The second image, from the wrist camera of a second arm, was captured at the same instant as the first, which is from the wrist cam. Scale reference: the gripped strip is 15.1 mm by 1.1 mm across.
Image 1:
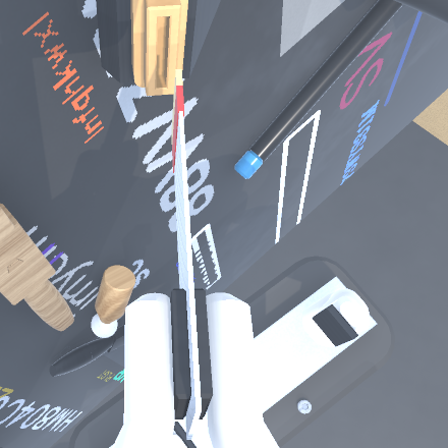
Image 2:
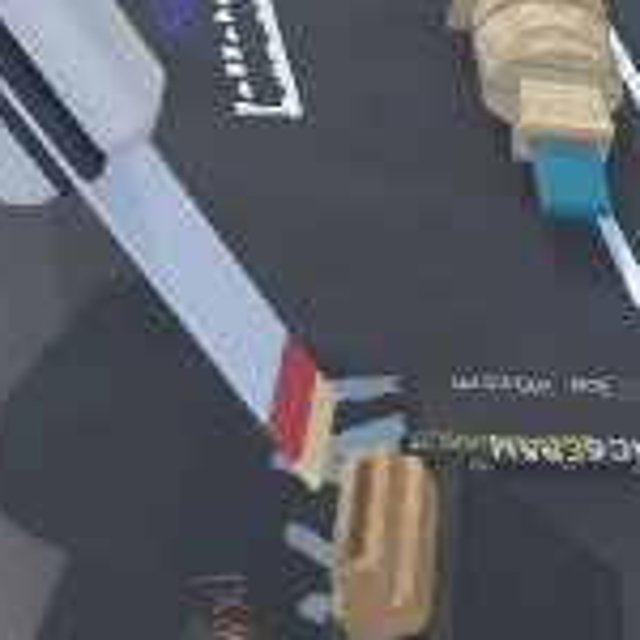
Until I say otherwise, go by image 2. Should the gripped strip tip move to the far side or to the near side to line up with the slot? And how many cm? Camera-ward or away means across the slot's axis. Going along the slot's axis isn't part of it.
far side, 0.16 cm
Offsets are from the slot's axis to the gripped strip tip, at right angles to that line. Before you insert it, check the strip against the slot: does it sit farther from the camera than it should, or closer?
Closer
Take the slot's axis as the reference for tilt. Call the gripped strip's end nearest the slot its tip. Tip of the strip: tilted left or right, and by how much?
Right by 4°
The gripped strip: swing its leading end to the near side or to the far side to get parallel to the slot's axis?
far side
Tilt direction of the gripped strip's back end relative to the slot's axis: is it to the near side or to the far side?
far side
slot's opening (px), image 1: (162, 55)
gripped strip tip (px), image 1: (176, 103)
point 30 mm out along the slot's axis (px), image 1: (185, 180)
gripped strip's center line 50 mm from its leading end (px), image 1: (190, 363)
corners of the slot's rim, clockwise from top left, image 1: (158, 18), (170, 17), (166, 88), (156, 89)
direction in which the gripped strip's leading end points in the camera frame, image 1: [-0.01, -0.87, 0.50]
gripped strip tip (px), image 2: (324, 441)
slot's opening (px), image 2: (359, 505)
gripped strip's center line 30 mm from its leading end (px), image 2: (163, 228)
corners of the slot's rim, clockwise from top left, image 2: (357, 460), (373, 455), (362, 555), (345, 559)
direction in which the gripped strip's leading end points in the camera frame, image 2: [0.56, 0.60, 0.57]
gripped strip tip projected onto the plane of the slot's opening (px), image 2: (367, 511)
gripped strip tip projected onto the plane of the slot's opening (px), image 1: (168, 60)
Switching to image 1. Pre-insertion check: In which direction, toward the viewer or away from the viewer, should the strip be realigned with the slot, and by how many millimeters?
Toward the viewer, 1.4 mm
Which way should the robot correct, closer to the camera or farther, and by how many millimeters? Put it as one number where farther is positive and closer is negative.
-1.4 mm
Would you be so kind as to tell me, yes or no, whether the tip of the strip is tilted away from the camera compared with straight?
Yes
